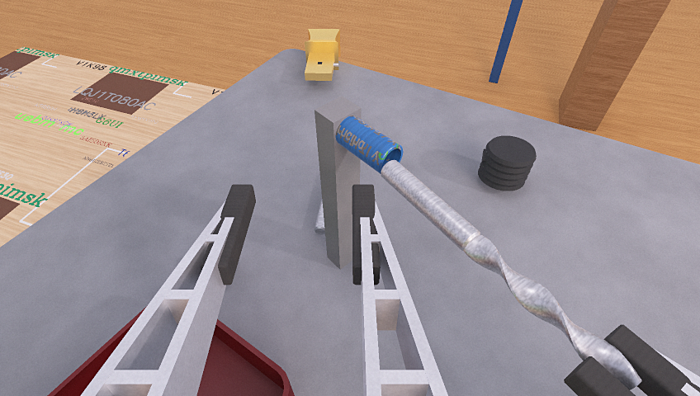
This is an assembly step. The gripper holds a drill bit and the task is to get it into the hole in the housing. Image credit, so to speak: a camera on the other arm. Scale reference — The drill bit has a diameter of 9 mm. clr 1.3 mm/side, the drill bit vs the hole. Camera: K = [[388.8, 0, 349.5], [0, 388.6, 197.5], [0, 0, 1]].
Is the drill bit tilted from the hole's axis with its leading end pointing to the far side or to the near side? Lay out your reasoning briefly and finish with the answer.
Leading end at (388, 167)
50 mm back along its center line: (481, 250)
If it were straight, that would be at (492, 241)
The difference has a component of 2.2 px to the near side
At about 0.6 px/mm, that's 2.2 / 0.6 = 3.7 mm
Its tail end leans asin(3.7 / 50) = 4° that way, so its leading end points to the far side
So: Far side
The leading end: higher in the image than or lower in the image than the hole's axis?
Lower
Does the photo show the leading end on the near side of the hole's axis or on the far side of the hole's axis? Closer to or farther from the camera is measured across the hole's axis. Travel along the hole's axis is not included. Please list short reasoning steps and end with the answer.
Leading end at (388, 167), hole at (391, 160)
Gap along the axis ≈ 3.4 mm
Pushed straight in, it lands at (382, 163)
Its miss has a component of 6.2 px to the near side
Scale that way ≈ 1.17 px/mm
Offset = 6.2 / 1.17 = 5.3 mm
So: Near side
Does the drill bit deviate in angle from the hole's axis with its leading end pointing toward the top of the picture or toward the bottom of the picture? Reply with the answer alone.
Up
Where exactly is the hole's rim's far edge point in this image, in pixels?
(396, 164)
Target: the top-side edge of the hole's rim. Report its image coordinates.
(399, 149)
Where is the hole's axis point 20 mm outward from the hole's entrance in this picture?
(428, 185)
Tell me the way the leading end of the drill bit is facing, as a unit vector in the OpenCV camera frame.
[-0.58, -0.60, 0.55]
